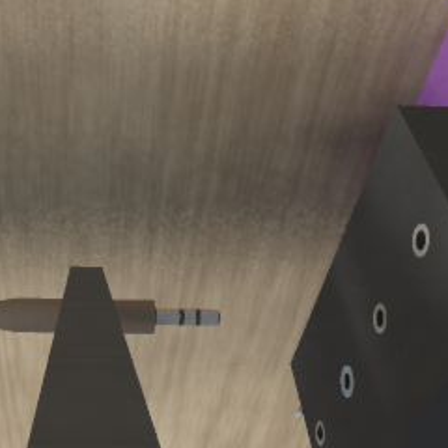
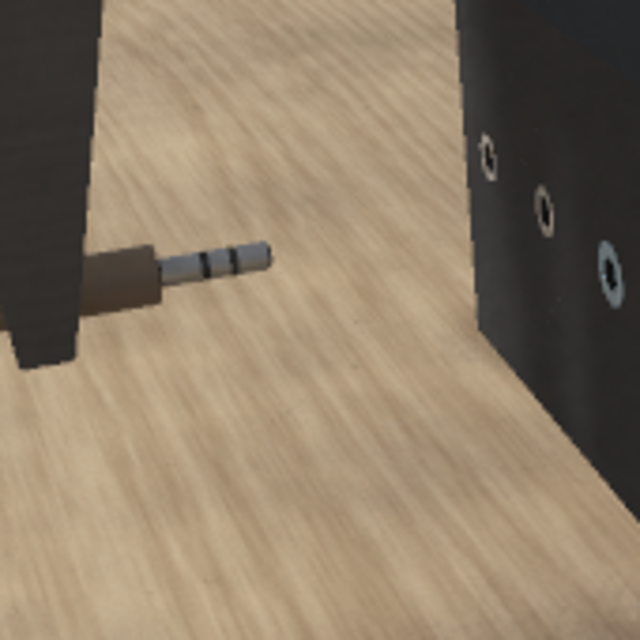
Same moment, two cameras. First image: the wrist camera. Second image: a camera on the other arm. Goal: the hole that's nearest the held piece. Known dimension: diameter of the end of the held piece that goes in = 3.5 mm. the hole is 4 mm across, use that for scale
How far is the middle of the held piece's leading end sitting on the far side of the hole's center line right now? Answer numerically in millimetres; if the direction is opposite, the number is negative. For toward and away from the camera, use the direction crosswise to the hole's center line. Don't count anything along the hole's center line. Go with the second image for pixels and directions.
-0.3

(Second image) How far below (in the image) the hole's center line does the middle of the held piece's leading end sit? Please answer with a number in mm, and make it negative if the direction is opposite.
-0.4
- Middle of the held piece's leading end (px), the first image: [219, 317]
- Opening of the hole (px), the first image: [380, 318]
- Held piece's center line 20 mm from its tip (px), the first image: [125, 316]
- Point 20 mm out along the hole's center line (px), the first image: [288, 316]
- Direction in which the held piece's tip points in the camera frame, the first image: [1.00, 0.01, 0.05]
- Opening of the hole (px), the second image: [544, 211]
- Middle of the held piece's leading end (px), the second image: [270, 254]
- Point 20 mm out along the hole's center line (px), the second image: [390, 237]
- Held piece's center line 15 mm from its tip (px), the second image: [147, 275]
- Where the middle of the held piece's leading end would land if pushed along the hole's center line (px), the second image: [544, 208]
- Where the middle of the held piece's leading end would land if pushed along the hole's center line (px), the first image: [380, 320]
